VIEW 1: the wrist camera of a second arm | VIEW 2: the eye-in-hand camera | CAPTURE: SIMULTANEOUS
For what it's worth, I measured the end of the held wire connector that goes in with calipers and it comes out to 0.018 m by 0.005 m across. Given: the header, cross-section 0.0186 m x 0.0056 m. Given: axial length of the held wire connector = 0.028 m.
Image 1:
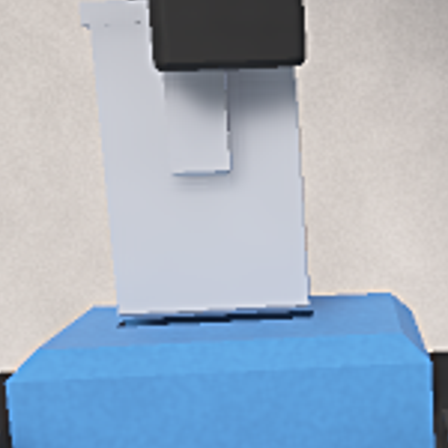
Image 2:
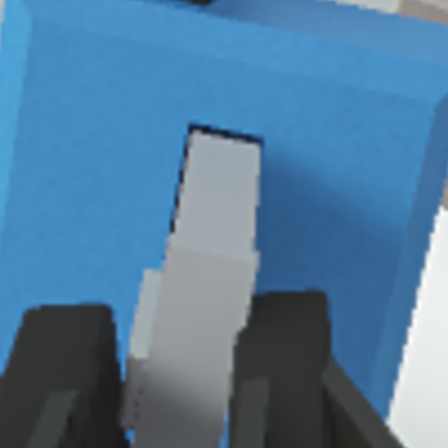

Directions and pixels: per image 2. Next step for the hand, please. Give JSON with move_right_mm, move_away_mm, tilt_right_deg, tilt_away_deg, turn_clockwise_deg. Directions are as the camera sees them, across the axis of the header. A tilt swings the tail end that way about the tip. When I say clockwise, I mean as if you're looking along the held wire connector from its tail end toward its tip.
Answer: {"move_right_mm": 0.0, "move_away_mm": 0.0, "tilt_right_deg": 0, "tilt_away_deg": 0, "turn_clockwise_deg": 0}
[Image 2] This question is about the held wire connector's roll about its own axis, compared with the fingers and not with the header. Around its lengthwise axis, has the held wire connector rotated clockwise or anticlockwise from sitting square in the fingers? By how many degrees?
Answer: Clockwise, 15°
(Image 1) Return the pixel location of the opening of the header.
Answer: (216, 318)
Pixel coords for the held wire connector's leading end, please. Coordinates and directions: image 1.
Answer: (215, 309)
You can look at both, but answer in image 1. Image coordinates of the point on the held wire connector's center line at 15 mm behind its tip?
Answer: (203, 148)
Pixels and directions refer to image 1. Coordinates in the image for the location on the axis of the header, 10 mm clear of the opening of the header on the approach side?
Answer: (208, 212)
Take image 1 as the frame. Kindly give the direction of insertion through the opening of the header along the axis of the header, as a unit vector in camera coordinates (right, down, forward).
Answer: [0.04, 0.96, 0.27]
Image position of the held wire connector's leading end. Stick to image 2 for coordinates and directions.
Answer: (204, 254)
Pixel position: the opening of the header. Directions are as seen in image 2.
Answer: (204, 250)
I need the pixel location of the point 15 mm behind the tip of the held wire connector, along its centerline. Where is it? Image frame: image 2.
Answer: (194, 326)
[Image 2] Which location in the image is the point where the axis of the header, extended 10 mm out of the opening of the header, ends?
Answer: (197, 297)
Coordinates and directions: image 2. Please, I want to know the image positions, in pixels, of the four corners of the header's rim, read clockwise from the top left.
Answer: (189, 122), (265, 138), (218, 371), (146, 357)
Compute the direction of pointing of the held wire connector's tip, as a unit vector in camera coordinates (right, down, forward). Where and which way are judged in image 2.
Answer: [-0.03, -0.45, 0.89]
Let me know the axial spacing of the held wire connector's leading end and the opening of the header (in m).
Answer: 0.0009 m
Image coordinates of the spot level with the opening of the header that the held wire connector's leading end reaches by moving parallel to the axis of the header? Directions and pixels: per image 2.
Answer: (204, 250)
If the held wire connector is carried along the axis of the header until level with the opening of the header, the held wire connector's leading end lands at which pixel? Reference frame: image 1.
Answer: (216, 318)
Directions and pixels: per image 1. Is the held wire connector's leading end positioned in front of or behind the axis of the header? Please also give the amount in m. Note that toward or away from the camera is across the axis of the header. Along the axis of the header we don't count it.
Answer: 0.0000 m
